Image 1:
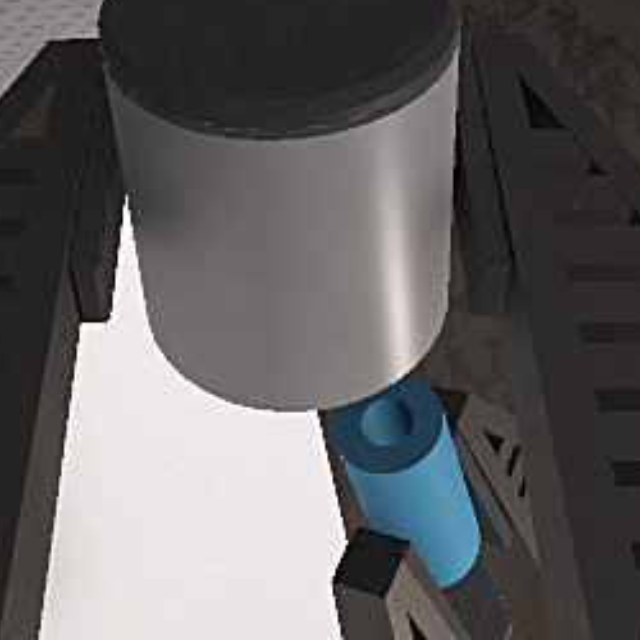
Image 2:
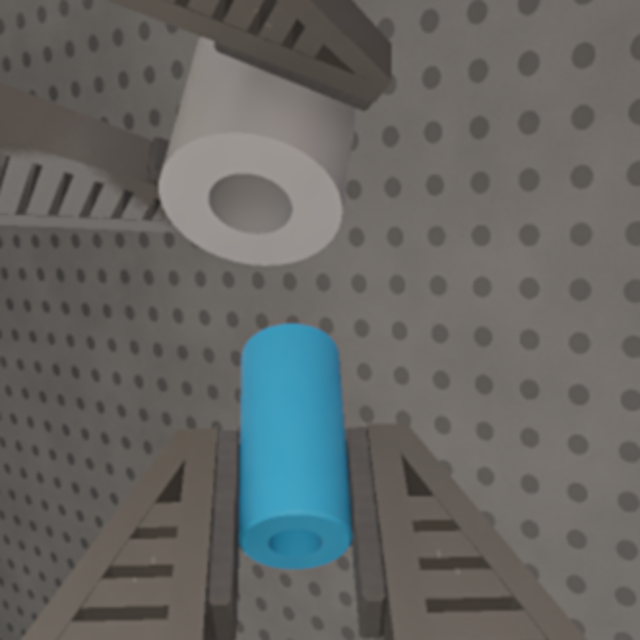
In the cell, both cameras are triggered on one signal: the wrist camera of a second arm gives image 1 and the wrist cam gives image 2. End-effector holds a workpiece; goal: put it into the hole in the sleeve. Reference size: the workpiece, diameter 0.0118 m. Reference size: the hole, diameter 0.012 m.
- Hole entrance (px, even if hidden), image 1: [296, 285]
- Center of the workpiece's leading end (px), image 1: [387, 421]
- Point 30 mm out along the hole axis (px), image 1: [309, 491]
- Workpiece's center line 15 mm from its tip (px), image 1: [413, 495]
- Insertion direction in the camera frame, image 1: [-0.04, -0.82, -0.57]
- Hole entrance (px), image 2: [250, 205]
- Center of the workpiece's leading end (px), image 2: [290, 358]
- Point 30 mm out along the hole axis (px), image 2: [213, 384]
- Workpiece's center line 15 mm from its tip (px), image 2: [293, 459]
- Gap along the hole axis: 28 mm
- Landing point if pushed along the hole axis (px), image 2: [317, 188]
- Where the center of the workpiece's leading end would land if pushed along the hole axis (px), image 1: [387, 228]

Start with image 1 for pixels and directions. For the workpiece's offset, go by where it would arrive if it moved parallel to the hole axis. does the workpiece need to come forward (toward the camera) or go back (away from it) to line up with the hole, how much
forward, 7 mm

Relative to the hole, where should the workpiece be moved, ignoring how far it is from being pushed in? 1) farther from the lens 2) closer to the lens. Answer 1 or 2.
2

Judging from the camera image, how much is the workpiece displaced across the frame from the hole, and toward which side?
8 mm toward the right

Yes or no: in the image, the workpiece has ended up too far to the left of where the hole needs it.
No

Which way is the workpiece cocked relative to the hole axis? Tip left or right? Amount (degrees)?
12 degrees left

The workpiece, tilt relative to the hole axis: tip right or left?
Left
